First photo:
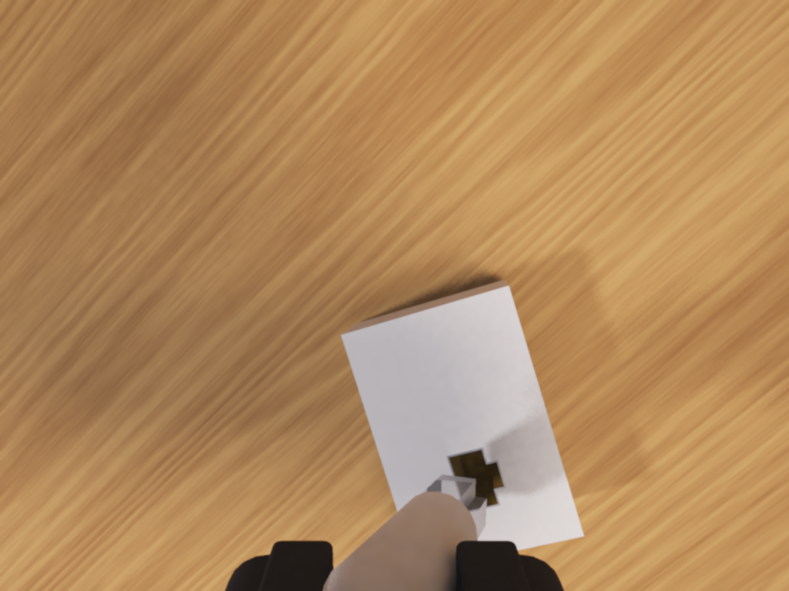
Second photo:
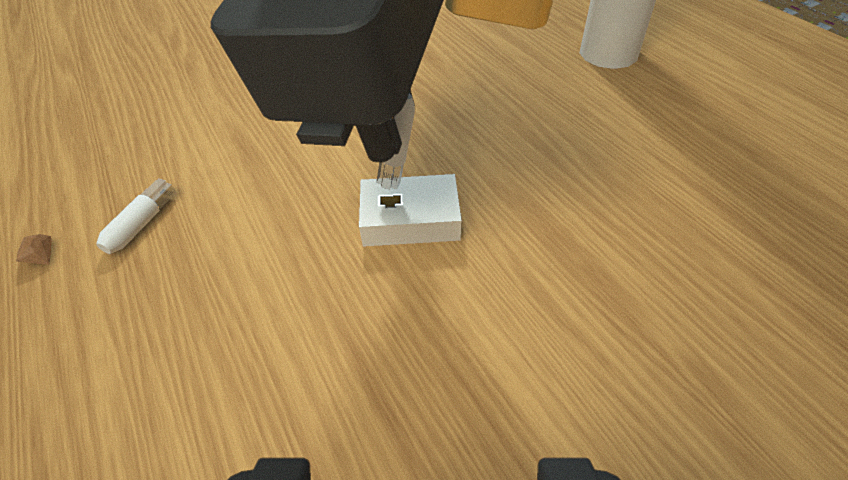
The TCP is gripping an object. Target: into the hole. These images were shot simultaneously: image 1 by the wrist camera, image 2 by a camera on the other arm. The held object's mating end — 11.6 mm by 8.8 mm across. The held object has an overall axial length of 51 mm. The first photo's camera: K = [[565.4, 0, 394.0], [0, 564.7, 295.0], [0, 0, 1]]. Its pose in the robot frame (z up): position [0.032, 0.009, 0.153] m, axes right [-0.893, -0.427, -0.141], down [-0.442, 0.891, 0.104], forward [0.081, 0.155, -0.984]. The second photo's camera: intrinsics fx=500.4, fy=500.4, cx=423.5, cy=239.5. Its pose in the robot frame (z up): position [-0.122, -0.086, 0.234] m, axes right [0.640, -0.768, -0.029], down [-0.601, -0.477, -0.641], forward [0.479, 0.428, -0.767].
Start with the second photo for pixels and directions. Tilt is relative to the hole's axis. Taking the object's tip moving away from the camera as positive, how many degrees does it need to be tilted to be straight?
7°

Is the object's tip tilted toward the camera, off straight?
Yes.

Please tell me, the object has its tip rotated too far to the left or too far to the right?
Too far to the left.

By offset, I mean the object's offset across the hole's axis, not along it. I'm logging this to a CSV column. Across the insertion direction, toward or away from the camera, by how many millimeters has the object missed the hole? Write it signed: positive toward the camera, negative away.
-3

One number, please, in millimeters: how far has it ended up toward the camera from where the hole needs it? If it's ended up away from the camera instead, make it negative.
-3 mm

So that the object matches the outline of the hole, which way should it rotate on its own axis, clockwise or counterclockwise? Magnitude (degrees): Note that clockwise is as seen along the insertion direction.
18° counterclockwise
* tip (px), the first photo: (457, 507)
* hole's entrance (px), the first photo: (473, 480)
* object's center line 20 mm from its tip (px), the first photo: (429, 542)
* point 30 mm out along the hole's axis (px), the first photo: (472, 563)
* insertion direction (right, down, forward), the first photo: [0.14, -0.10, 0.98]
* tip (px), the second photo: (388, 183)
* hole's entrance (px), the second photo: (390, 200)
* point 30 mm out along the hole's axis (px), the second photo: (385, 157)
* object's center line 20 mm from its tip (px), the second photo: (393, 151)
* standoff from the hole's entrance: 9 mm
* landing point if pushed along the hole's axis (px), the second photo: (389, 195)
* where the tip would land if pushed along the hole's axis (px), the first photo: (459, 485)

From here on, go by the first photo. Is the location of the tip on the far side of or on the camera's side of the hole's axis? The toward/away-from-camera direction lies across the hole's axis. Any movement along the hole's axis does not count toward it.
far side

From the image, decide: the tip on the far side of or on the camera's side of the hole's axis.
far side

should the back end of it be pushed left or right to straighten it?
right

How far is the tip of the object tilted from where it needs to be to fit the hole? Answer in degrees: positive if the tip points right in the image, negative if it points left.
+11°
